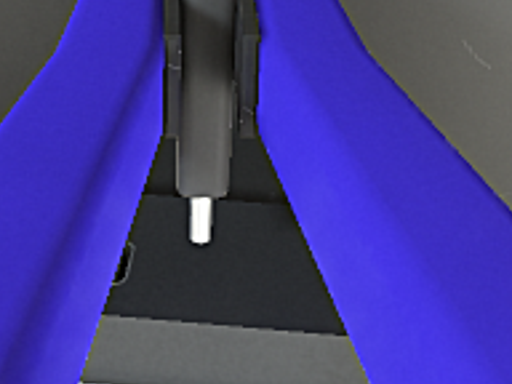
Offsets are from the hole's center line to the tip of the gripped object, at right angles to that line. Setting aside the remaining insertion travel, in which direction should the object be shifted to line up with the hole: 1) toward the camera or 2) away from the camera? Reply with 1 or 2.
2

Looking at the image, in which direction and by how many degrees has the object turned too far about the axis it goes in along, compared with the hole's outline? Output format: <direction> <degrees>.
counterclockwise 7

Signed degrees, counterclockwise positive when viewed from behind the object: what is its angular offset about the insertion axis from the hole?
+7

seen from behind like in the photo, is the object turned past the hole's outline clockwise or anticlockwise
anticlockwise

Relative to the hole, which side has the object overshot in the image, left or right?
Right

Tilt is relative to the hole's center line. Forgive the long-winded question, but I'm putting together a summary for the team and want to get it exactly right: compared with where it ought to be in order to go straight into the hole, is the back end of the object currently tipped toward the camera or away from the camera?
Away

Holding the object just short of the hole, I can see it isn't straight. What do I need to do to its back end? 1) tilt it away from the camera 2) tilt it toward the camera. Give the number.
2
